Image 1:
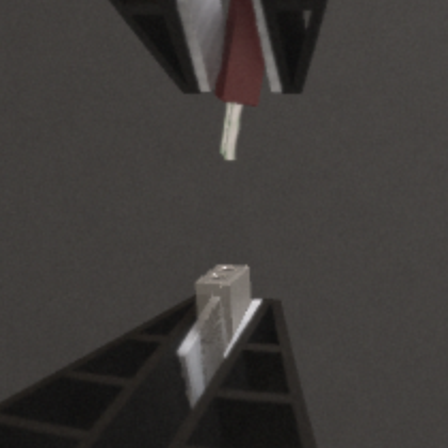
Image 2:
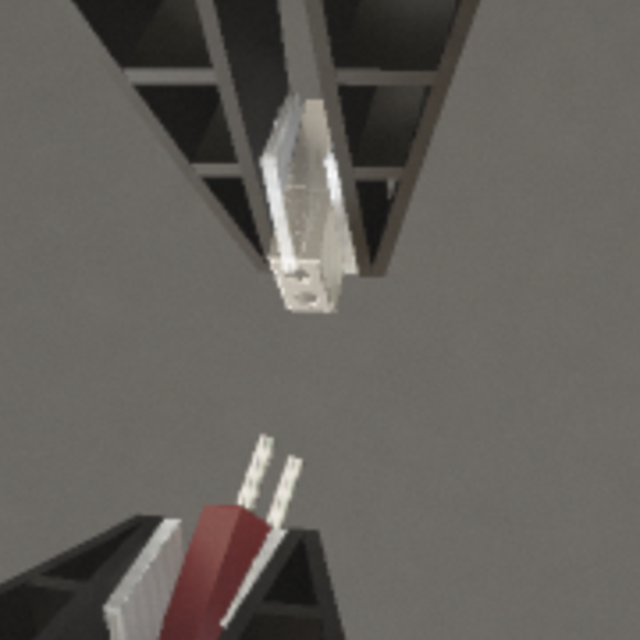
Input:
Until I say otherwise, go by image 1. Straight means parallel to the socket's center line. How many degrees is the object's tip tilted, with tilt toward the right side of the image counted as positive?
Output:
-9°
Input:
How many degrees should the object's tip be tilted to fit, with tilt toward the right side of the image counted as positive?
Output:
9°
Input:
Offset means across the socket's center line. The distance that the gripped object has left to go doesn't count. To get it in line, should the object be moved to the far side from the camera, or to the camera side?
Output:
To the camera side, 4.1 mm.
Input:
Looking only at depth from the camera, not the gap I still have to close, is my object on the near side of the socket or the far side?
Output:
It's on the far side.
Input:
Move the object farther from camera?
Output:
No
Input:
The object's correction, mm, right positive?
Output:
-1.6 mm
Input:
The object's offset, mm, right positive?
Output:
1.6 mm
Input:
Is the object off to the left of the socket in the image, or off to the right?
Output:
It's off to the right.
